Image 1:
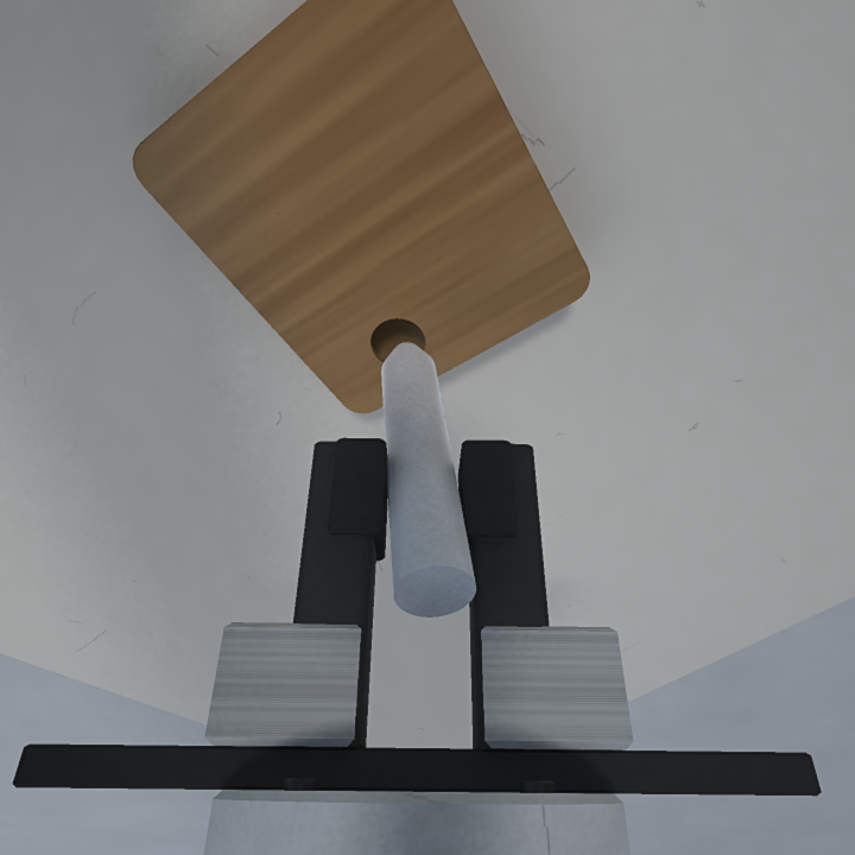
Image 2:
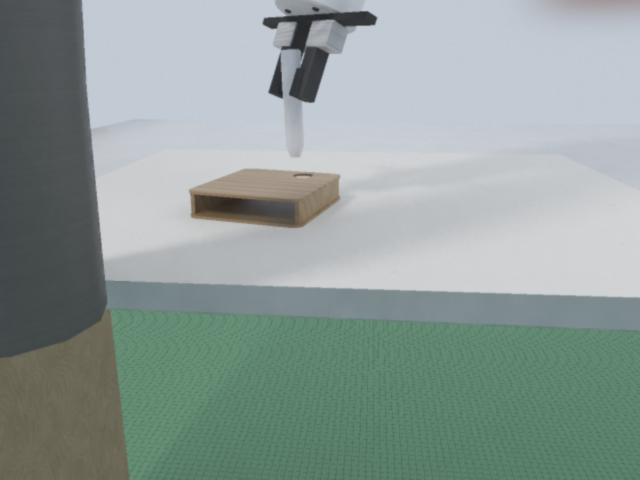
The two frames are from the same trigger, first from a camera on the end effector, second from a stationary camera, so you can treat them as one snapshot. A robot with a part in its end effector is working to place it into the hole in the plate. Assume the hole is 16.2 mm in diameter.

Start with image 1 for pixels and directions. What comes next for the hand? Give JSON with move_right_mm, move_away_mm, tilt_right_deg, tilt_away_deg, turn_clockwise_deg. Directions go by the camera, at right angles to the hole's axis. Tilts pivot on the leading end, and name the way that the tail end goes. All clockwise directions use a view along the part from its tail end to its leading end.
{"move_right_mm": -2.5, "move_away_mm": 4.9, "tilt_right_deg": -4, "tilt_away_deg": 0, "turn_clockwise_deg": 0}
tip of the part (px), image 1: (406, 354)
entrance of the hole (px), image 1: (398, 343)
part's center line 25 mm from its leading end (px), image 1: (413, 409)
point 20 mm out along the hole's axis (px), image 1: (396, 381)
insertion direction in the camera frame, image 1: [-0.02, -0.62, 0.78]
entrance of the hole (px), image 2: (302, 175)
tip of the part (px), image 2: (295, 157)
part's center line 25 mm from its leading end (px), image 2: (293, 123)
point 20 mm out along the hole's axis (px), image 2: (302, 149)
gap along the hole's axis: 14.3 mm
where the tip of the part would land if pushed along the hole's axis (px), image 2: (295, 175)
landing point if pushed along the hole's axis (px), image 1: (407, 328)
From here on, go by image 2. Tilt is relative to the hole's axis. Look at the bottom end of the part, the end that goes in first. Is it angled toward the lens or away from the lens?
toward
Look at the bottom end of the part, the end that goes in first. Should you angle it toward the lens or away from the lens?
away
